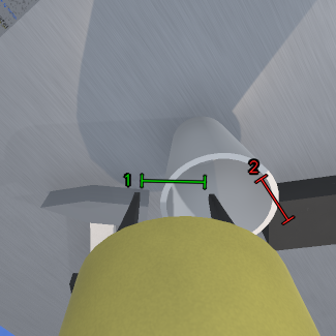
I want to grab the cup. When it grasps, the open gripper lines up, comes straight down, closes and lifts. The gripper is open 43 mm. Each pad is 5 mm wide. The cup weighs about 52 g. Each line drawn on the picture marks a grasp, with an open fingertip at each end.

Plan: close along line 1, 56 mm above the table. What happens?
It's held firmly, and lifts cleanly.
